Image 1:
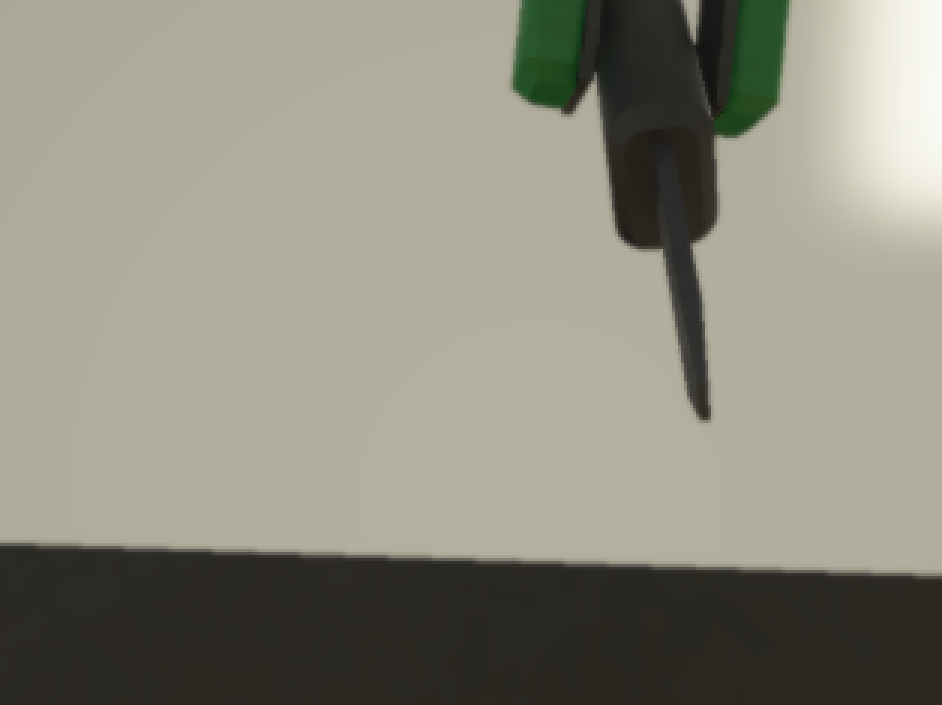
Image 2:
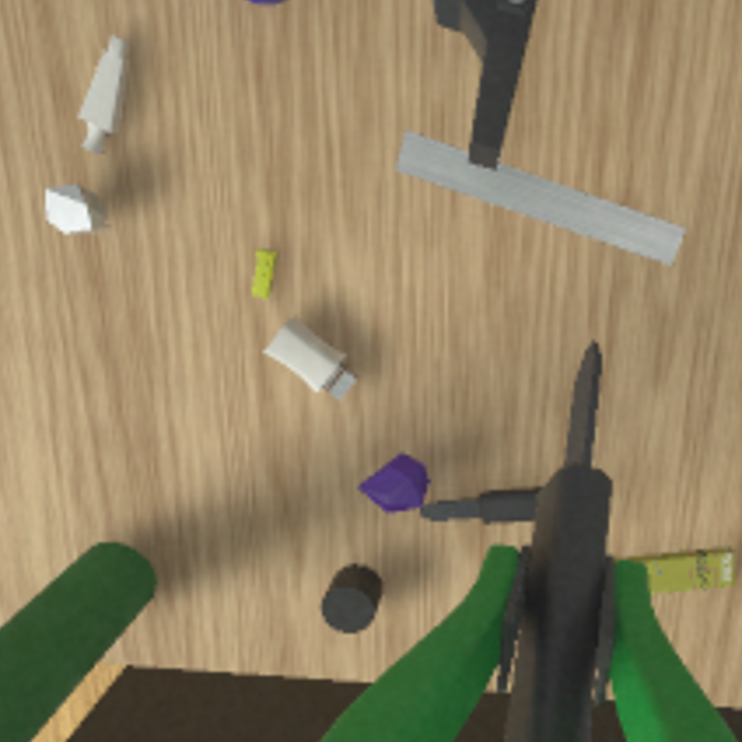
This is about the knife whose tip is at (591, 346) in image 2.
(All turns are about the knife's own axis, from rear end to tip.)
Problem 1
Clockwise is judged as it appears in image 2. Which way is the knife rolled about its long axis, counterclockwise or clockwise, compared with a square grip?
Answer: Clockwise

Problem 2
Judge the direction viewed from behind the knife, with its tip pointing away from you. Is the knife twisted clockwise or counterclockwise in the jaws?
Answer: Clockwise

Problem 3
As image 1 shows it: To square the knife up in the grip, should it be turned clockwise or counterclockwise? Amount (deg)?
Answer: 19° clockwise

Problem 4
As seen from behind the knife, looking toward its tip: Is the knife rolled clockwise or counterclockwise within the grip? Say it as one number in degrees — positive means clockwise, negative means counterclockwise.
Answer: 19
